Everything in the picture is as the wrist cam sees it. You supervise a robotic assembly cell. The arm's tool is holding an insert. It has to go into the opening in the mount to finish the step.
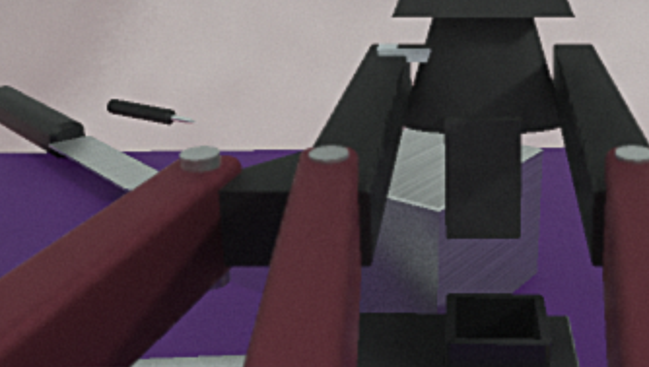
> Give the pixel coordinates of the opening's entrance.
[496, 317]
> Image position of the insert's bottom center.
[483, 223]
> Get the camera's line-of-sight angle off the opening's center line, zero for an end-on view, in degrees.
61 degrees
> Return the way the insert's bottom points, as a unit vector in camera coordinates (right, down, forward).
[0.00, 0.96, 0.29]
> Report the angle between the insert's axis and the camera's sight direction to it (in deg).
65 degrees
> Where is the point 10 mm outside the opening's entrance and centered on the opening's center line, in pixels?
[498, 267]
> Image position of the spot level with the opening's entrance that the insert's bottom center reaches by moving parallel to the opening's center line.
[480, 304]
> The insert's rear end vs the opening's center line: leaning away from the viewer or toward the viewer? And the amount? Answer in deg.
toward, 2 degrees
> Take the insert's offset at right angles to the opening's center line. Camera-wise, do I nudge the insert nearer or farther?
nearer
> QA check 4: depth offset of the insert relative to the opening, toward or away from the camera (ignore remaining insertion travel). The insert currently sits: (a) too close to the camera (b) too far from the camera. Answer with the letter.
b
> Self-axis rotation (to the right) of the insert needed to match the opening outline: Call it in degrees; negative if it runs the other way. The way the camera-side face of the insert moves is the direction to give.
1
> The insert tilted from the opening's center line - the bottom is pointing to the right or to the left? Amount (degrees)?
right, 2 degrees
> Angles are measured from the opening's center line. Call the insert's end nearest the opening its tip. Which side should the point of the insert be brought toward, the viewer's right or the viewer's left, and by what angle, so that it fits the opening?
The viewer's left, 2°
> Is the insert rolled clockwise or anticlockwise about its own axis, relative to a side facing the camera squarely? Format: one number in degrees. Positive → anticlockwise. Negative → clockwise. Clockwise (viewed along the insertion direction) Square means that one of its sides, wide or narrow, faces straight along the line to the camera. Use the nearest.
0
